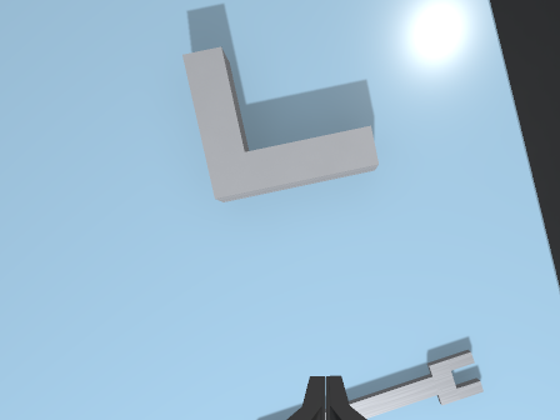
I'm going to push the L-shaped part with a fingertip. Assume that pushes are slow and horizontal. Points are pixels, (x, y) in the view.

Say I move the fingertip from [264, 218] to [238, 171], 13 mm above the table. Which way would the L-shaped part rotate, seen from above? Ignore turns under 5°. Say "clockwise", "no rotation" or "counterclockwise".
clockwise
